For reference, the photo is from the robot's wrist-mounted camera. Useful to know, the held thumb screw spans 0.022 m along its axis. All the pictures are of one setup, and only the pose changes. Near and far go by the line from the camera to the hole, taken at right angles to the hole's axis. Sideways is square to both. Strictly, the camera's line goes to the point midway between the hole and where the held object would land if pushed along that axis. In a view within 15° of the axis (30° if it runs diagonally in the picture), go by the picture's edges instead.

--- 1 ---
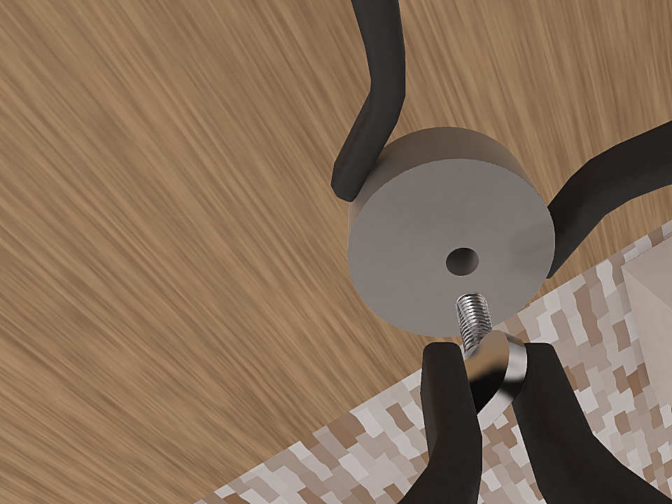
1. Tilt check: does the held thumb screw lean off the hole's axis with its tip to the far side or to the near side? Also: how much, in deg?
near side, 5°

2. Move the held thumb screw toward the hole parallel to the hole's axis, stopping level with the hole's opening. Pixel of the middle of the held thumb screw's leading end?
(461,271)

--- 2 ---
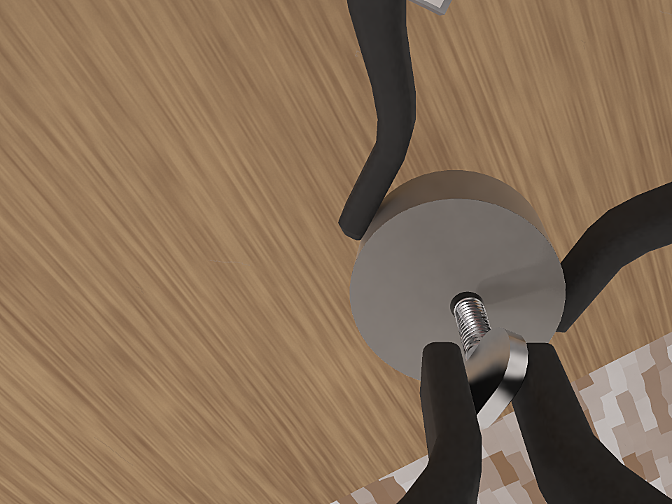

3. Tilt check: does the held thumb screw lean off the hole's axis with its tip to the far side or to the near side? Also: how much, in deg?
near side, 7°

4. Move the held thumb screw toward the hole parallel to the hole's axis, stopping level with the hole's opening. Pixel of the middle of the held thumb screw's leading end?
(467,299)

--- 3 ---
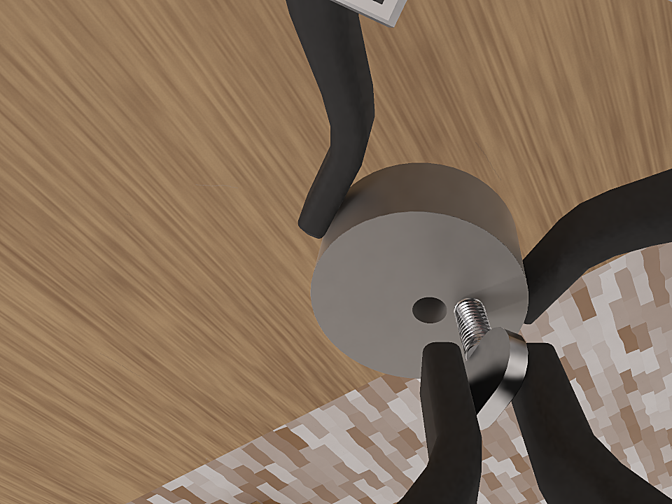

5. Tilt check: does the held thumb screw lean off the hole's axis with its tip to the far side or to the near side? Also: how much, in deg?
far side, 5°

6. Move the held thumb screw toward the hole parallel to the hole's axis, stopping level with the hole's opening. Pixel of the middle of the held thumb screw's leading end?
(468,307)

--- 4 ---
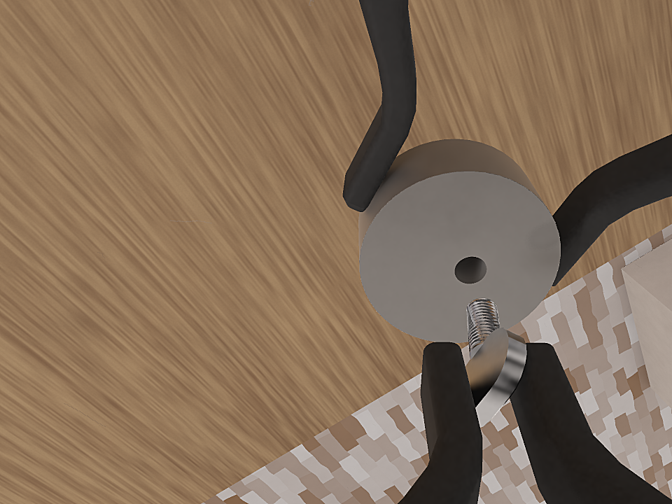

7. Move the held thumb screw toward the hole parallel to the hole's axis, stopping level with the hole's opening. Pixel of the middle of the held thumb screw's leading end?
(469,270)

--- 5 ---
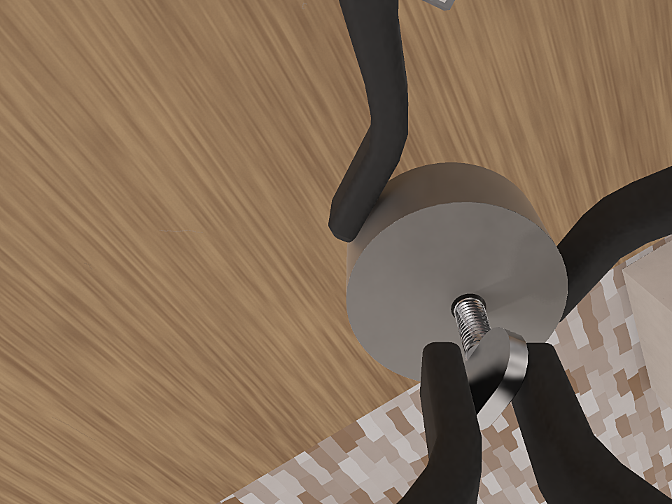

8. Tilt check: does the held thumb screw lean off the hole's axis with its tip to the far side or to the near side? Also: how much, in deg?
0°

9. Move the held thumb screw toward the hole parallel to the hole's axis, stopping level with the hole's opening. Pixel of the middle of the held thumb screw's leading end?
(468,308)

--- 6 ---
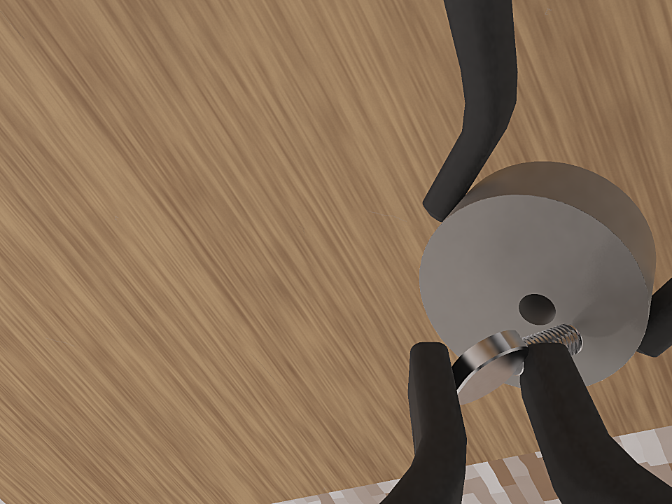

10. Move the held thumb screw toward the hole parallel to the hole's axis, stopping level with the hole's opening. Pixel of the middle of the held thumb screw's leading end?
(574,328)
